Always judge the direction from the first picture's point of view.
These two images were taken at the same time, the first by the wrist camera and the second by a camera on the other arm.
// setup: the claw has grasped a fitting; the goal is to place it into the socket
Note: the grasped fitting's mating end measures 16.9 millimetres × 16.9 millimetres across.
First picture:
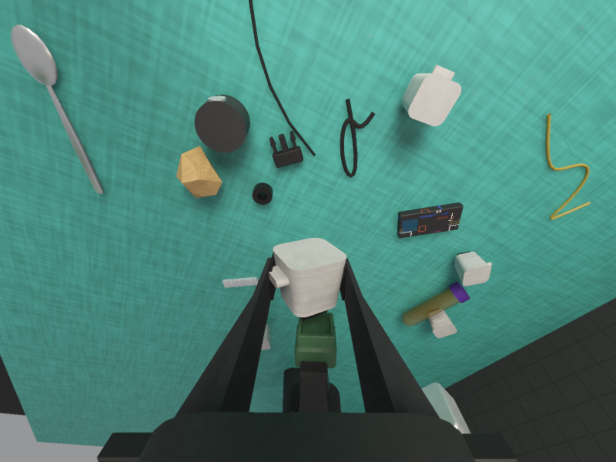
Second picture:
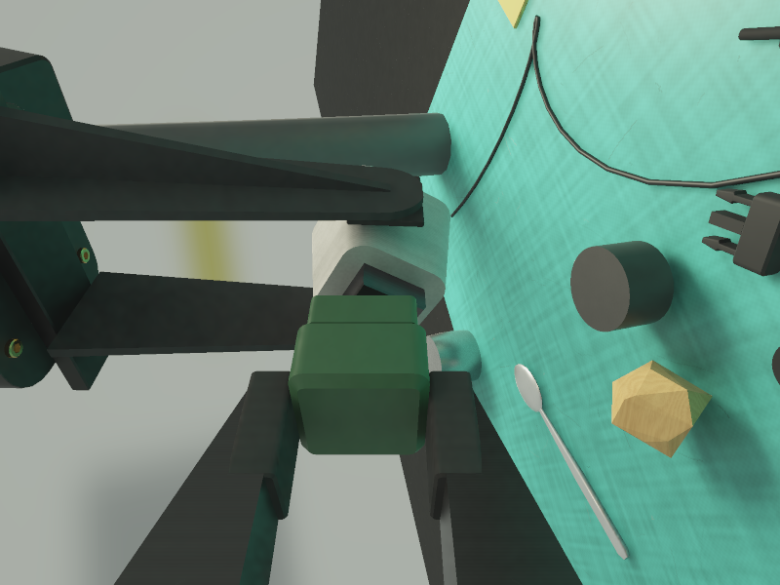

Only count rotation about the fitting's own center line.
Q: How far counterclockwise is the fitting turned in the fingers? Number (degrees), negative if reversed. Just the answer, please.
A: 27

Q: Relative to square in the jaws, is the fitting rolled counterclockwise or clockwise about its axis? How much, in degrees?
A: counterclockwise, 27 deg
